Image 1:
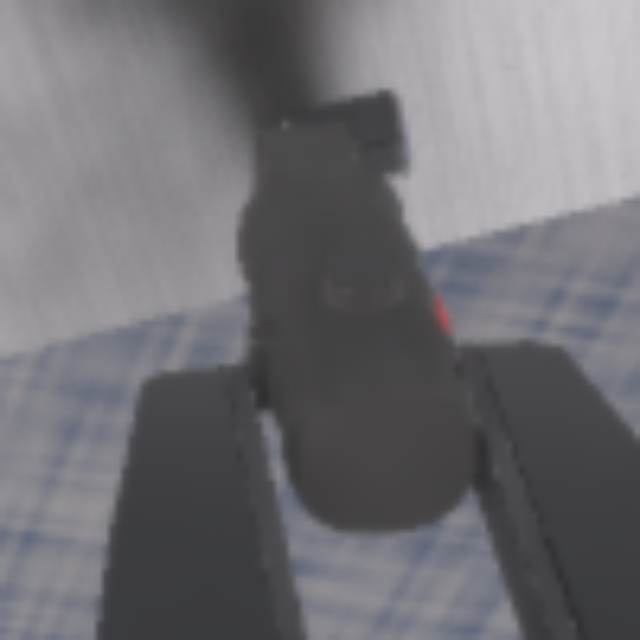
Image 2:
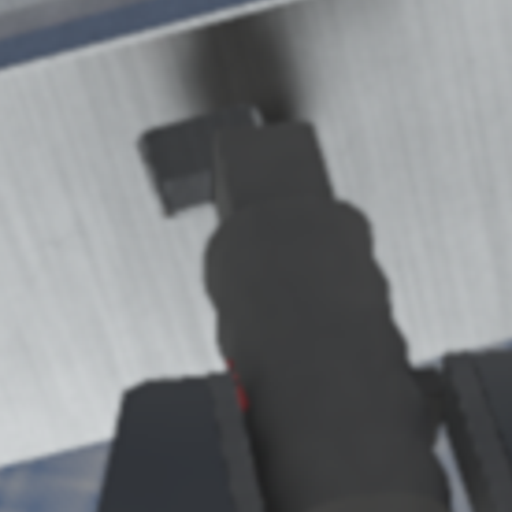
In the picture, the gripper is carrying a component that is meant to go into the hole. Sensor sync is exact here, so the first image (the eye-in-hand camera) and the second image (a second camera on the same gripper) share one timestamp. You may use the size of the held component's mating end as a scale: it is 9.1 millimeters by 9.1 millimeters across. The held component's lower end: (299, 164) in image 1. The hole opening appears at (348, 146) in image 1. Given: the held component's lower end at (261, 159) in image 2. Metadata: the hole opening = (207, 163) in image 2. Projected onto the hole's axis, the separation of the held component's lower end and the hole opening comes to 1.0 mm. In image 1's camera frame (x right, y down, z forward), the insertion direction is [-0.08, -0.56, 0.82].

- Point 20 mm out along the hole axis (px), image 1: (395, 295)
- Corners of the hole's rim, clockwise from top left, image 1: (283, 119), (393, 90), (411, 173), (305, 201)
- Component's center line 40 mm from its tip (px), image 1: (384, 458)
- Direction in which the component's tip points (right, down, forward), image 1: [-0.05, -0.47, 0.88]
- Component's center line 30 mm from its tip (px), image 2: (333, 433)
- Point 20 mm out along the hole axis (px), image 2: (242, 318)
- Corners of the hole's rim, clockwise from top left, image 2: (137, 135), (251, 105), (274, 190), (164, 219)
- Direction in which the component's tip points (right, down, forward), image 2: [-0.10, -0.65, 0.76]
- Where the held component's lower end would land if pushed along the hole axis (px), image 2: (260, 152)
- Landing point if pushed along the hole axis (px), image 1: (297, 157)

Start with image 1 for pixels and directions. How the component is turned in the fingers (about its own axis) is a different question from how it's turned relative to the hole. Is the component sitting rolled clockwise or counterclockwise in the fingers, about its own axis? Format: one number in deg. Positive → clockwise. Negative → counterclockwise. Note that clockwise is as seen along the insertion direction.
0.1

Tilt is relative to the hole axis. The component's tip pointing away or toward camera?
away

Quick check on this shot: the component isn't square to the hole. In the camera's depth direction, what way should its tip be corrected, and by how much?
Toward the camera, 6.3°

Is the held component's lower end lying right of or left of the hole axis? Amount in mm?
Left, 4.8 mm

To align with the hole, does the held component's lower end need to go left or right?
Right

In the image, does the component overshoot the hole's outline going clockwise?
Yes.

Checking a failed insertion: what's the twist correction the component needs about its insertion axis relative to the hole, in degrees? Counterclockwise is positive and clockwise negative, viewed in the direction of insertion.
13.0°

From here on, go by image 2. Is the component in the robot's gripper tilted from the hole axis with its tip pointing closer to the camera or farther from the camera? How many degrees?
Closer, 6.3°

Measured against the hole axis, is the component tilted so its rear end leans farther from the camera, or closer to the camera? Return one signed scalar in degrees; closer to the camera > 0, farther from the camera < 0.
-6.3
